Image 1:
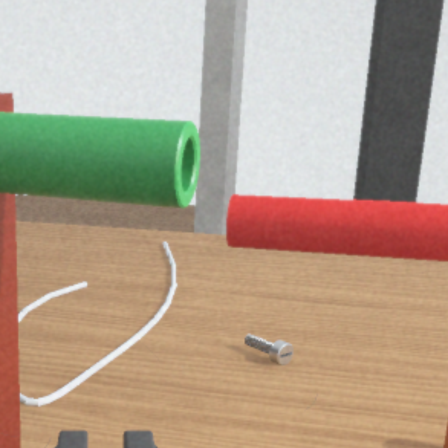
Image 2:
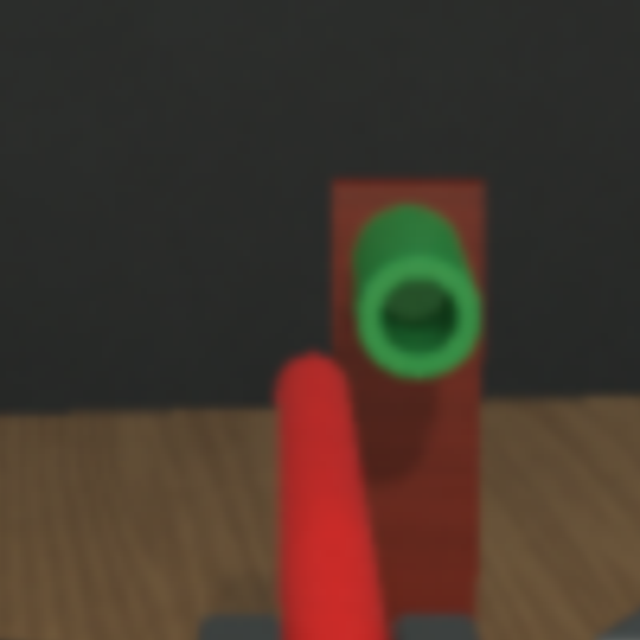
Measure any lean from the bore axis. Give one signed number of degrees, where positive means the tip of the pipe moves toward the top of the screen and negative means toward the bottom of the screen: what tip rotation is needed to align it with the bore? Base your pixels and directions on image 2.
2

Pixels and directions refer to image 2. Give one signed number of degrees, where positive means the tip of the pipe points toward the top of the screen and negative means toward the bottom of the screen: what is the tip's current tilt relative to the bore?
-2

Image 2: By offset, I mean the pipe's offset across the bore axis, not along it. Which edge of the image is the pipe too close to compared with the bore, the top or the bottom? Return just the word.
bottom

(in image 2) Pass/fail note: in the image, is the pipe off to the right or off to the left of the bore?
Off to the left

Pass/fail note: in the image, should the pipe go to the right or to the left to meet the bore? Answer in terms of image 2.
To the right

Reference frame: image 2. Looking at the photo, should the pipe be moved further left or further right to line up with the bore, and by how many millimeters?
Further right, 13.7 mm
